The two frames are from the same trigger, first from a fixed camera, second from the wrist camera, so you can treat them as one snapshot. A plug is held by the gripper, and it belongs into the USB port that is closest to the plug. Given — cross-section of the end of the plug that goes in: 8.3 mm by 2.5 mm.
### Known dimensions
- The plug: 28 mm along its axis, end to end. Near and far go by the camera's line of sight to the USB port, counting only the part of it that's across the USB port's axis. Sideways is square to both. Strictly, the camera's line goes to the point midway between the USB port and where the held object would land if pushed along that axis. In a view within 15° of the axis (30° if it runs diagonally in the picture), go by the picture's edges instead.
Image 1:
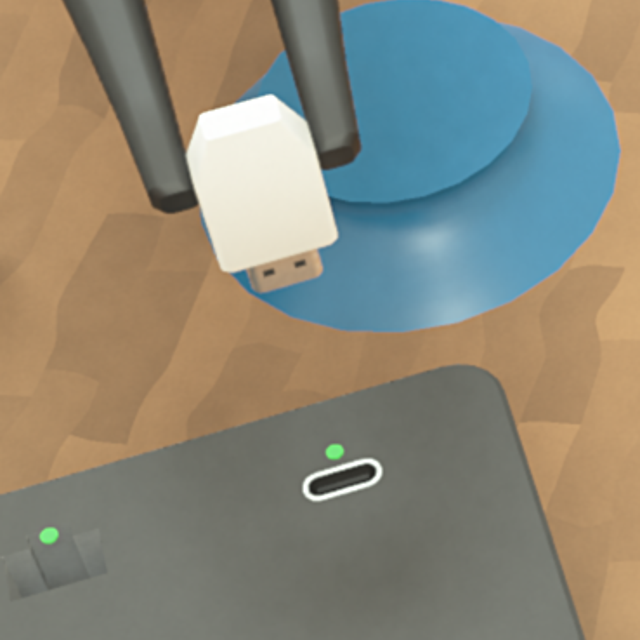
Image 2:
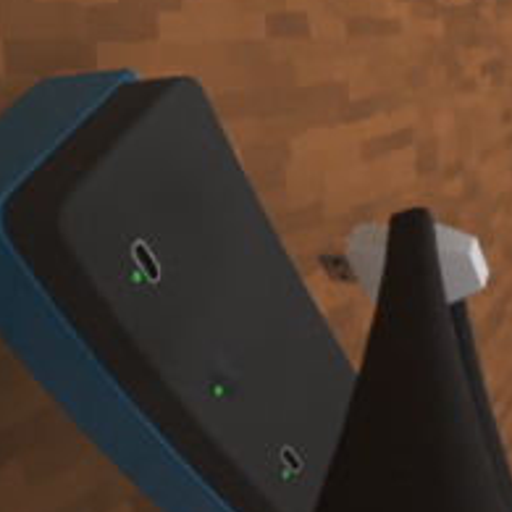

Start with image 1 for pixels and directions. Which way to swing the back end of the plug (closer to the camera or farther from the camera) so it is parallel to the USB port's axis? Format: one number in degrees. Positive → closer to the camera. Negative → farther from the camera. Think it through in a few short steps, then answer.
Leading end at [287, 278]
20 mm back along its center line: [253, 163]
If it were straight, that would be at [253, 163]
The difference has a component of 0.0 px closer to the camera
At about 6.59 px/mm, that's 0.0 / 6.59 = 0.0 mm
Its back end leans asin(0.0 / 20) = 0° that way
=> 0
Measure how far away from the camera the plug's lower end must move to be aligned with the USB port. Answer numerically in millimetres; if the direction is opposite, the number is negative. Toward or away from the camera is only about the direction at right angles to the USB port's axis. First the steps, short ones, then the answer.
Image 1: leading end at [287, 278], USB port at [342, 479]
Image 2: leading end at [325, 264], USB port at [146, 261]
Let g be the gap along the axis, d the offset away from image 1's camera, and s the offset to the right in image 1
s ≈ 0.6 mm
In image 1 it looks 24.0 mm out along the axis: 0.6 g + 0.8 d = 24.0
In image 2 it looks 30.2 mm out along the axis: 0.72 g - 0.47 d - 0.51 s = 30.2
Solving: g = 41.6 mm, d = -1.2 mm
=> 1.2
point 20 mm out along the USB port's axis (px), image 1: [313, 383]
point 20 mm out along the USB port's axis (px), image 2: [224, 267]
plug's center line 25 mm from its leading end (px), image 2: [463, 263]
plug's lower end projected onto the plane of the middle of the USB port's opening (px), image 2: [148, 255]
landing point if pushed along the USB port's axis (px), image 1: [349, 486]
